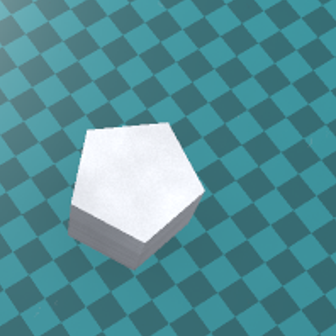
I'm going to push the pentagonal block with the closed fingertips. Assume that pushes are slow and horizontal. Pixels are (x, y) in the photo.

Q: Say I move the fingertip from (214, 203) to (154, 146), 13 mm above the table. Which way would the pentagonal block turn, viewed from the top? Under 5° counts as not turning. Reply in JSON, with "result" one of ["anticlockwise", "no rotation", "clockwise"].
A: {"result": "anticlockwise"}
